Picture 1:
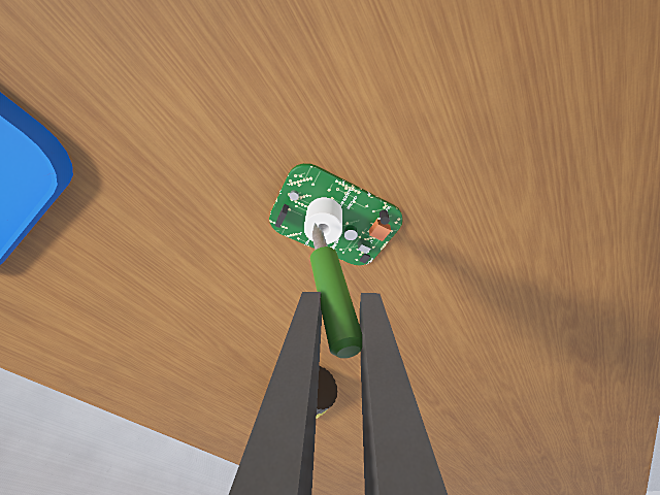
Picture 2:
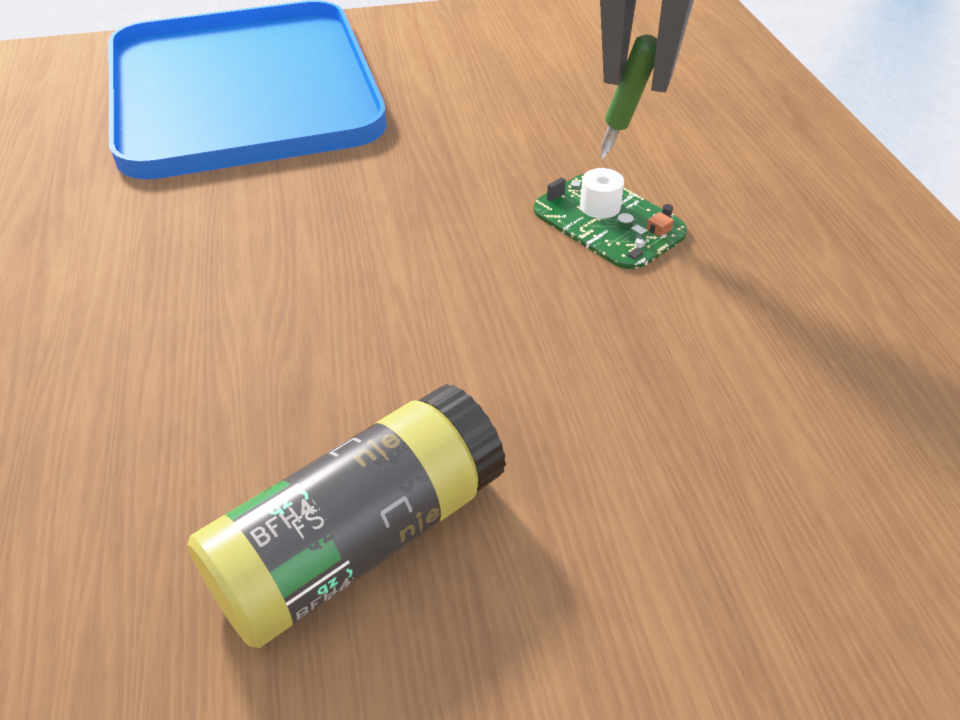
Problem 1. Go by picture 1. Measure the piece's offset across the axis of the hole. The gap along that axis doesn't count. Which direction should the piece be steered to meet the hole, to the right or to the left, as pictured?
It should be steered to the right.
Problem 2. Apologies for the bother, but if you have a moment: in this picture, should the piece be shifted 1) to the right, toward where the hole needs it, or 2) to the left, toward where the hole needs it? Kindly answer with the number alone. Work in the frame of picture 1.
1
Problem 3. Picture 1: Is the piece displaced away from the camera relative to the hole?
No
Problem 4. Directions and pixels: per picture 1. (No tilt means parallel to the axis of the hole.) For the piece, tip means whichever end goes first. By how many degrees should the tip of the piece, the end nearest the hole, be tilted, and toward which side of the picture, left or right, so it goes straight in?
14° to the right
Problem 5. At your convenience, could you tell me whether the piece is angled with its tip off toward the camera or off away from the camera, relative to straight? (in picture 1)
Toward
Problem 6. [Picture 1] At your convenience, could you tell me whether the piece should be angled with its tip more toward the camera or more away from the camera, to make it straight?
Away
